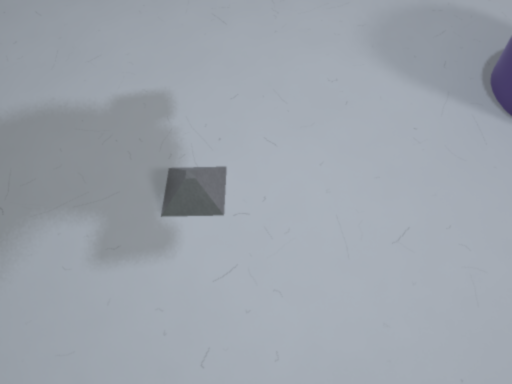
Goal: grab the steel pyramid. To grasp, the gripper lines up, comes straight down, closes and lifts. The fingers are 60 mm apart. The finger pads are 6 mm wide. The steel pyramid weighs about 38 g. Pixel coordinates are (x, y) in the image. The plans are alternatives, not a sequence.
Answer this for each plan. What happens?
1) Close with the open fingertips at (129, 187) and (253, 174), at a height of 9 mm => It slips out of the fingers as they lift.
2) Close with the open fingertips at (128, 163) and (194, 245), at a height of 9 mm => The fingers miss it, and close on air.
